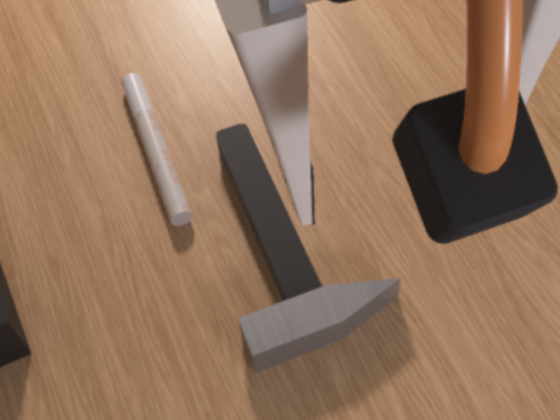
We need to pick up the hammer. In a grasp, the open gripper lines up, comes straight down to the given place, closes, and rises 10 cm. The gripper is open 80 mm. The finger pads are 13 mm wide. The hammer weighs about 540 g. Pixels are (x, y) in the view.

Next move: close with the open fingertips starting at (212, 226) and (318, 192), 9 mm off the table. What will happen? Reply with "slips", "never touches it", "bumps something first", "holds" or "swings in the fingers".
swings in the fingers
